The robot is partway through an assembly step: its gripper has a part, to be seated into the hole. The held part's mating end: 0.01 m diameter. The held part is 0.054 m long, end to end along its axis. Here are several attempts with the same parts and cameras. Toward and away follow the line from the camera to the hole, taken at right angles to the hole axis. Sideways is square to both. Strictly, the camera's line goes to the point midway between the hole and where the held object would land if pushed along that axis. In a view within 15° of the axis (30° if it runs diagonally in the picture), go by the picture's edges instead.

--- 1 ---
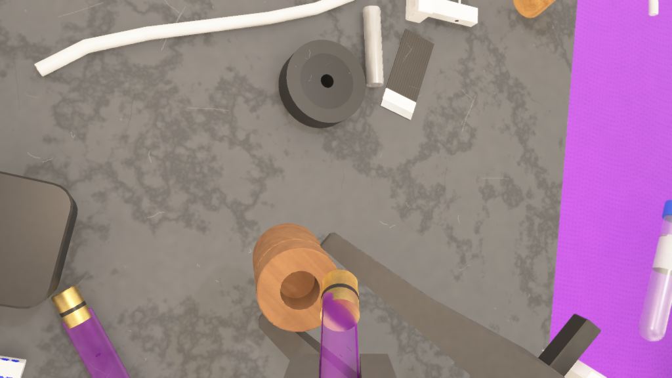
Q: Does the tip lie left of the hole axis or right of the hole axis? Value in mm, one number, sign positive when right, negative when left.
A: 11
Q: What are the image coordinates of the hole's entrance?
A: (300, 290)
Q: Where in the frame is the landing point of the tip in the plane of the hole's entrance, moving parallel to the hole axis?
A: (334, 276)

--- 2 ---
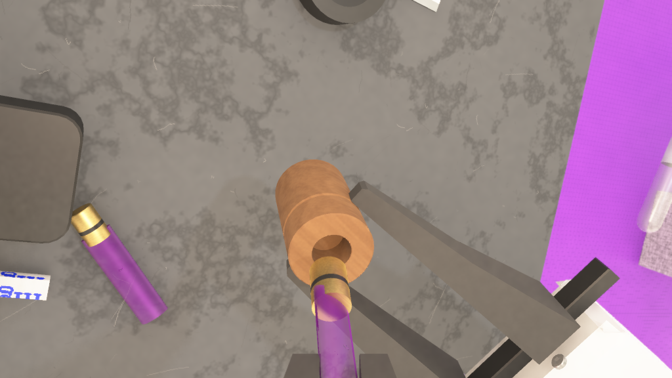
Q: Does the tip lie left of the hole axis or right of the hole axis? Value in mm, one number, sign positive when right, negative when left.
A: -3
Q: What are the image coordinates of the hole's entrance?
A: (331, 252)
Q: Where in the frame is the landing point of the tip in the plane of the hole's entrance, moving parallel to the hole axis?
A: (322, 254)

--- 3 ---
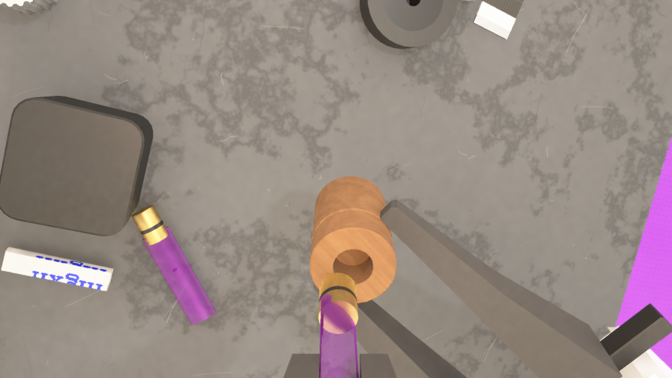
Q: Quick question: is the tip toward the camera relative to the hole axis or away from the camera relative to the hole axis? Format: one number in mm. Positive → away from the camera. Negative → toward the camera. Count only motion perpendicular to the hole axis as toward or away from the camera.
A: 3
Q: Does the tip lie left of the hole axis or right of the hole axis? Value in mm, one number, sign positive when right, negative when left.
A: -4
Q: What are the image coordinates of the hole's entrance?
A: (353, 267)
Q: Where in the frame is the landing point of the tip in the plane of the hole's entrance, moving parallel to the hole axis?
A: (337, 275)

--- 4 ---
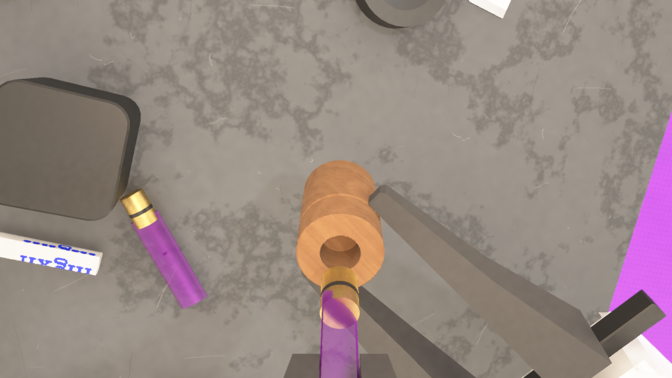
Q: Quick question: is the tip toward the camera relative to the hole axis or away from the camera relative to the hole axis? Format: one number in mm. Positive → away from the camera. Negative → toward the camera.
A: 5
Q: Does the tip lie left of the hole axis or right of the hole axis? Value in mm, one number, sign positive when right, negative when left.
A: 0
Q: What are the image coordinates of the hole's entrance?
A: (340, 253)
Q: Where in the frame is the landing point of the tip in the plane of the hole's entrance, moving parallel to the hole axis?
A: (339, 268)

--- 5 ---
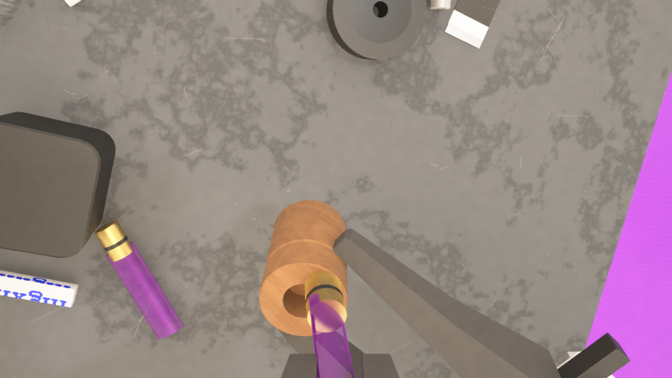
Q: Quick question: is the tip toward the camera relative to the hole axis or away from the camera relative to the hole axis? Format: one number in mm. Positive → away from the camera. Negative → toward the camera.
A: -6
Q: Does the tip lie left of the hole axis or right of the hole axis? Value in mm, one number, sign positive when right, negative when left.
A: 5
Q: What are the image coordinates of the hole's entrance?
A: (303, 301)
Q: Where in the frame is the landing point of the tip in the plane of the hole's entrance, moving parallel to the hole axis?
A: (322, 284)

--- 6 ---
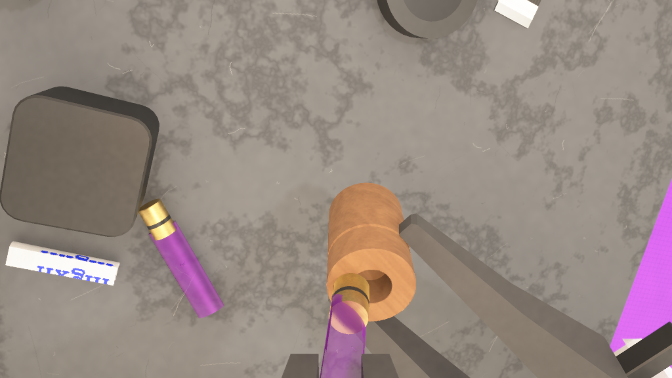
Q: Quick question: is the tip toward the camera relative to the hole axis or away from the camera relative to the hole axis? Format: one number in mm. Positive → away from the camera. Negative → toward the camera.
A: -1
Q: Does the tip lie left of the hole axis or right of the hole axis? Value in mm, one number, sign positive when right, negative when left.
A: -5
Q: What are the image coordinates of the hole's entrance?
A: (371, 287)
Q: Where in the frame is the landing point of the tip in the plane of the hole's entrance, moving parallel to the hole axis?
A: (351, 286)

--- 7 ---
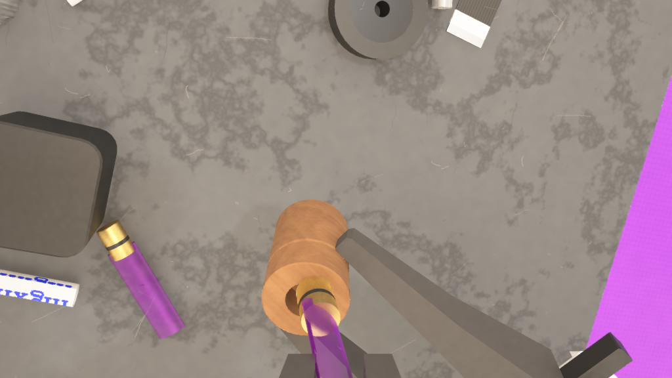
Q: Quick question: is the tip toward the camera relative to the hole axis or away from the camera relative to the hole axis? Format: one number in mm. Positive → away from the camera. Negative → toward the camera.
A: -4
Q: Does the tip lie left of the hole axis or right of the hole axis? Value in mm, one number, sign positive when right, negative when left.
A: 2
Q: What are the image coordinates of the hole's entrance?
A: (305, 300)
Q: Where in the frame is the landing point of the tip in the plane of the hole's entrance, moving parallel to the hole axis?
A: (313, 289)

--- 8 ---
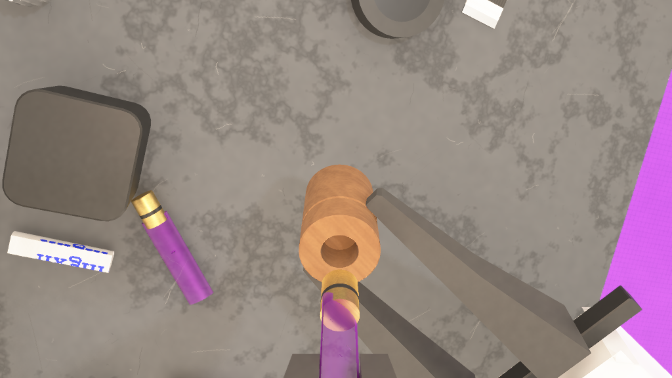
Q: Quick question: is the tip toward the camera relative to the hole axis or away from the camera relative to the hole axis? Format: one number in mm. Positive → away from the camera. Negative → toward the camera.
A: 0
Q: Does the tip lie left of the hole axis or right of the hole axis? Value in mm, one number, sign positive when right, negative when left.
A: 0
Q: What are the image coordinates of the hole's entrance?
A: (339, 252)
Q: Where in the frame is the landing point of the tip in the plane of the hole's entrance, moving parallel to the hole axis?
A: (339, 252)
